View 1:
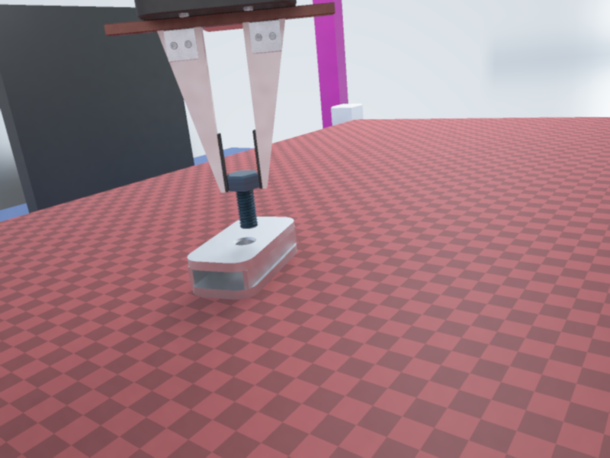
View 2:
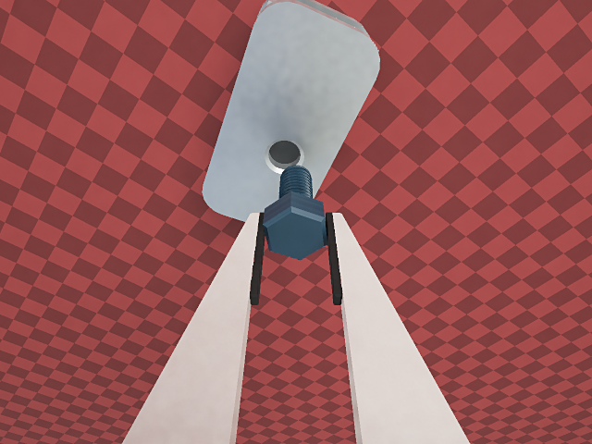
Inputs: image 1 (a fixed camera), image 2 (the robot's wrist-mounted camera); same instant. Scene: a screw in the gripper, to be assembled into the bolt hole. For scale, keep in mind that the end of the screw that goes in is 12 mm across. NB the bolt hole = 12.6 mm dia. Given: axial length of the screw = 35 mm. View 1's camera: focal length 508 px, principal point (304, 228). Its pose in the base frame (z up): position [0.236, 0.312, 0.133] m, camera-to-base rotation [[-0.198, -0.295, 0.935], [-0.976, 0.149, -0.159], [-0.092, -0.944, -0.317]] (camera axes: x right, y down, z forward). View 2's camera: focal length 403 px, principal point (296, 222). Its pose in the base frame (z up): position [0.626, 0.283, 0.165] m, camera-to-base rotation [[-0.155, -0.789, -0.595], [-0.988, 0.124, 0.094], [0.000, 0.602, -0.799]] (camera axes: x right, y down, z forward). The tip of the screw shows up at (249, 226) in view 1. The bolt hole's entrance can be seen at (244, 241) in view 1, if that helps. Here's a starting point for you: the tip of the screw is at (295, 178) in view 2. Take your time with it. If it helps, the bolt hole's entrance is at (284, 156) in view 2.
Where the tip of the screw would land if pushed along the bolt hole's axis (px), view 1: (251, 242)
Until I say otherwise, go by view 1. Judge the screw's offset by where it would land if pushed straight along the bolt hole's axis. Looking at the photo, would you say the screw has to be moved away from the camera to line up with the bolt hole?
Yes
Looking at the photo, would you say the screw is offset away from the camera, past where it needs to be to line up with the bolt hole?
No
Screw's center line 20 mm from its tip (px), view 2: (295, 208)
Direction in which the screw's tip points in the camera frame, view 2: [0.00, -0.60, 0.80]
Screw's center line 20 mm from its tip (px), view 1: (245, 196)
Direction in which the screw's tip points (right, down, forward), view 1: [0.09, 0.94, 0.32]
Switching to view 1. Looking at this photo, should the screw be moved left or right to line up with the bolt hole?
It should be moved left.
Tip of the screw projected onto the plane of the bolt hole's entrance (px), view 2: (295, 164)
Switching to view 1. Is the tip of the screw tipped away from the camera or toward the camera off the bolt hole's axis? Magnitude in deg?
0°
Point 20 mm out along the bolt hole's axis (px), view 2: (283, 183)
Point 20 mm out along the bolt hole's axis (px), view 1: (240, 211)
